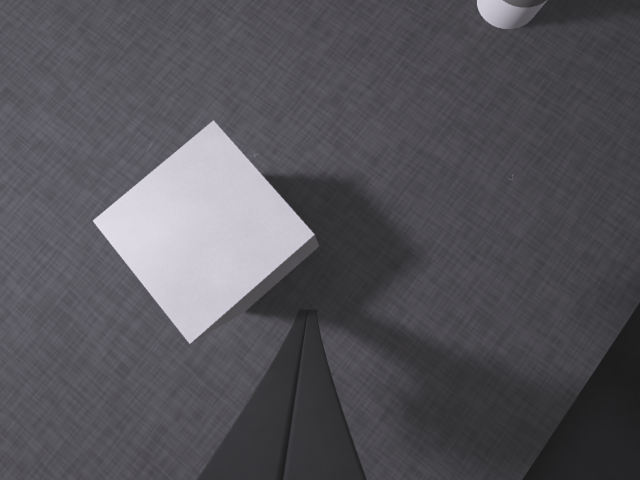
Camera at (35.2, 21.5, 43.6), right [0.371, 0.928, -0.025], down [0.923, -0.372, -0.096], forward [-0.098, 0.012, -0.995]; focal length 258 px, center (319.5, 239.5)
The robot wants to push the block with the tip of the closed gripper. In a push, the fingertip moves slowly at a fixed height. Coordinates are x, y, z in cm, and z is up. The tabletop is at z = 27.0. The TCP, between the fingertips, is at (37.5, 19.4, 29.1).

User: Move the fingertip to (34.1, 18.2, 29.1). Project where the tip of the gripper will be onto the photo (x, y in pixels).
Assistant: (264, 267)

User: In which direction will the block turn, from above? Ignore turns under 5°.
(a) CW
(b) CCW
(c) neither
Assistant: c

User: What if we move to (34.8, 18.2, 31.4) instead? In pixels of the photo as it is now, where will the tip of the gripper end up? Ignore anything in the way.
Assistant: (259, 282)

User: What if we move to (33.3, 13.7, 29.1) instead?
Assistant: (186, 284)

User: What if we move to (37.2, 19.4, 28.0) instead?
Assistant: (307, 309)
